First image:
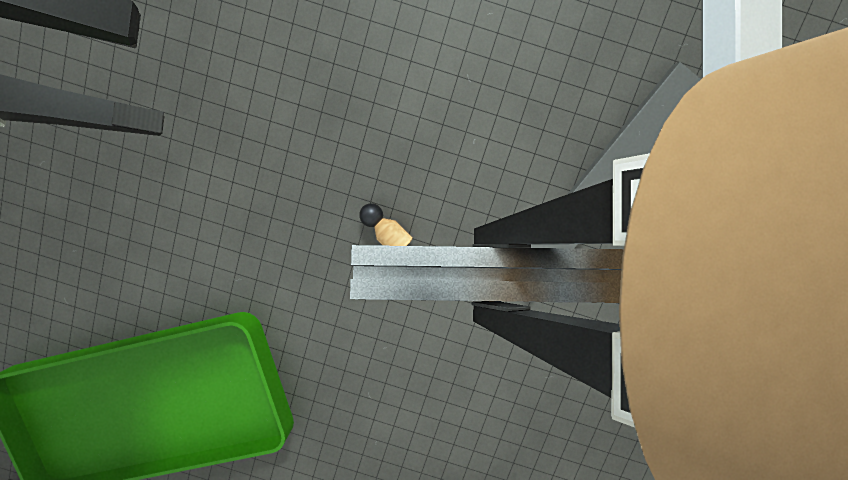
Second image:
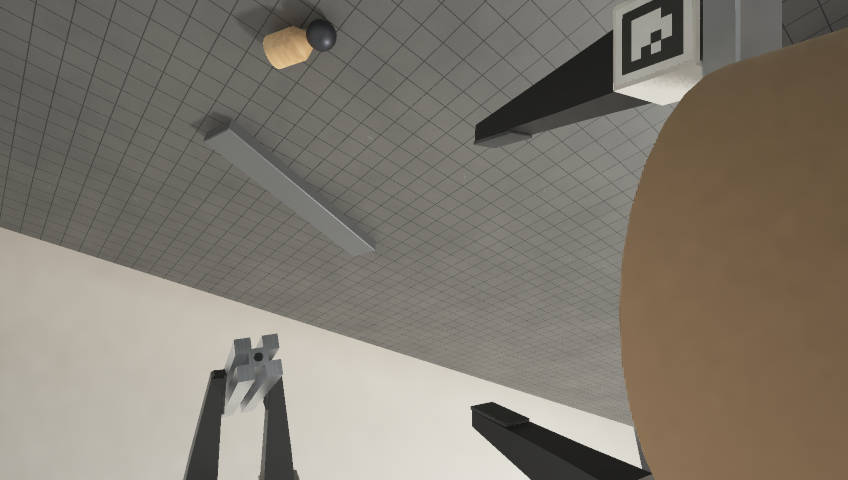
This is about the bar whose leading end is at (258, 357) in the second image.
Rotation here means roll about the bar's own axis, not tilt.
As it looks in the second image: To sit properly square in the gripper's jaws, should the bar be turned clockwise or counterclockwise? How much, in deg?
7 degrees clockwise
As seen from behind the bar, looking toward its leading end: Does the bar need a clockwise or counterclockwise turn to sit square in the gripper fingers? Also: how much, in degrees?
7 degrees counterclockwise
